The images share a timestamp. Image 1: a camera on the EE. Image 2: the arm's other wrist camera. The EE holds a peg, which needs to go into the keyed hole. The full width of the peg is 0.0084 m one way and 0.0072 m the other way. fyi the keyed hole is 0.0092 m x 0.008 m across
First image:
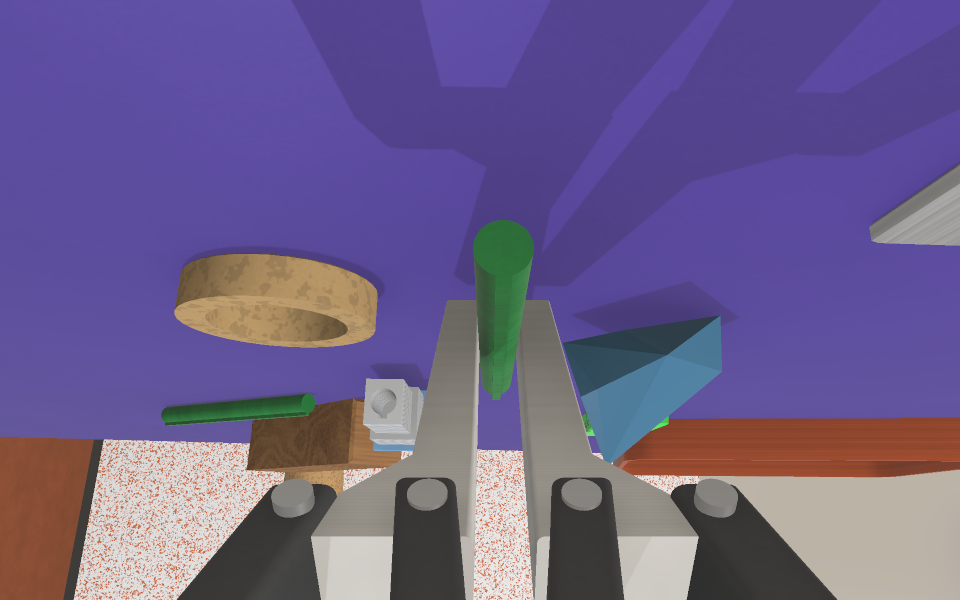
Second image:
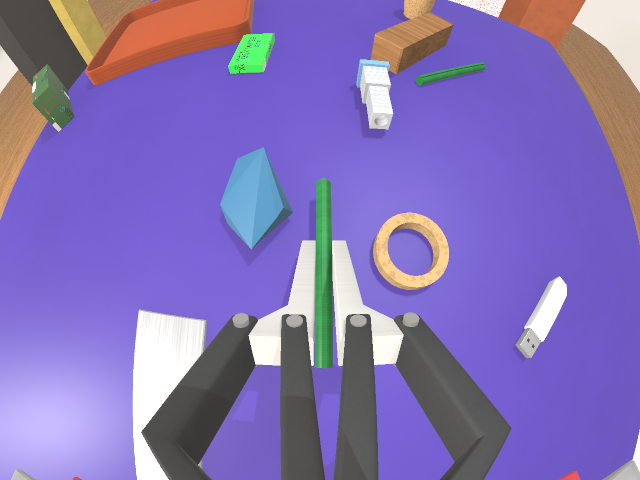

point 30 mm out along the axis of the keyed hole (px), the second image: (387, 162)
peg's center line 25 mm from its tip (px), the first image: (497, 357)
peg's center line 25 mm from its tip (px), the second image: (323, 231)
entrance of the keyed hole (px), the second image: (381, 121)
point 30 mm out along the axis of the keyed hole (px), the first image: (366, 383)
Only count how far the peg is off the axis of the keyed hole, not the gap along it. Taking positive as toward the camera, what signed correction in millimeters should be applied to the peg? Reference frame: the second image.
-7.0 mm
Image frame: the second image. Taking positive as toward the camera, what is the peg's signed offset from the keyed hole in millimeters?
+7.0 mm
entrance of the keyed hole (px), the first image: (383, 401)
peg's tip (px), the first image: (496, 380)
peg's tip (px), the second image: (323, 183)
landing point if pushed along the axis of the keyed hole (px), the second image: (323, 117)
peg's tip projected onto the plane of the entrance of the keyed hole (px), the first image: (494, 407)
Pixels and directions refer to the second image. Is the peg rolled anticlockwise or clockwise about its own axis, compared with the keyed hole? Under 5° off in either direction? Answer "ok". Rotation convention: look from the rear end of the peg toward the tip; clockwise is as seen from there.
ok
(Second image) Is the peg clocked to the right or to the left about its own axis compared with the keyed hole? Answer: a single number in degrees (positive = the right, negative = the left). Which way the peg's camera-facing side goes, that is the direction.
-1
